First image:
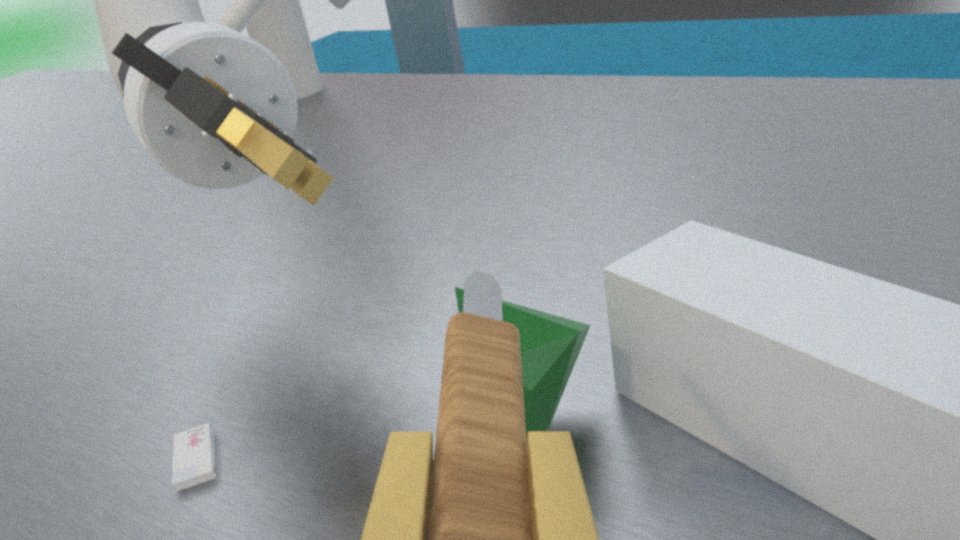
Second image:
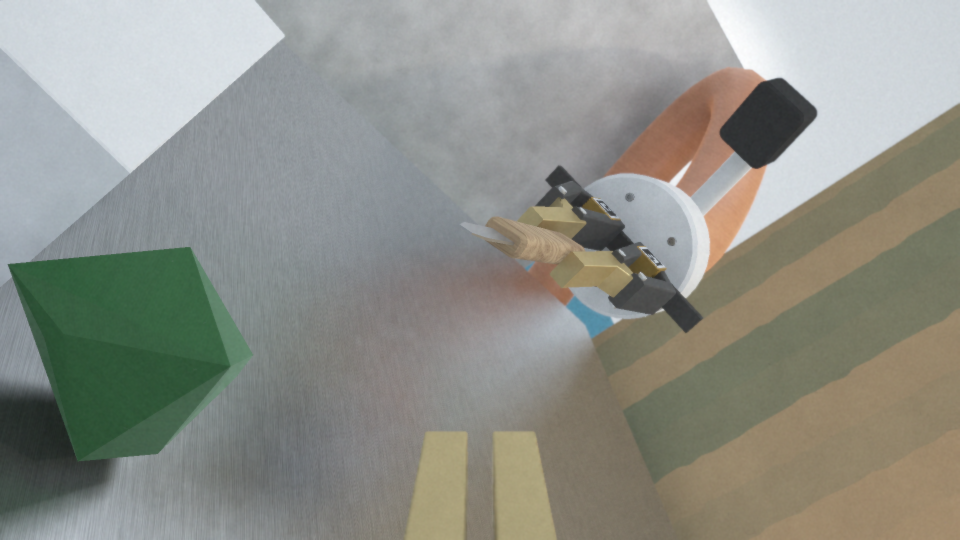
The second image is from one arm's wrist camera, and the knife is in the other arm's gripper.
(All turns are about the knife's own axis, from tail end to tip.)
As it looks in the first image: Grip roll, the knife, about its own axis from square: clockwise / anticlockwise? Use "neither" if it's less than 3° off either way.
Clockwise
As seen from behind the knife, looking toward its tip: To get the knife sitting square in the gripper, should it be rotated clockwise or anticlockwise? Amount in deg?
15° anticlockwise
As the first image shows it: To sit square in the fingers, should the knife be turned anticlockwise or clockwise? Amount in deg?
15° anticlockwise
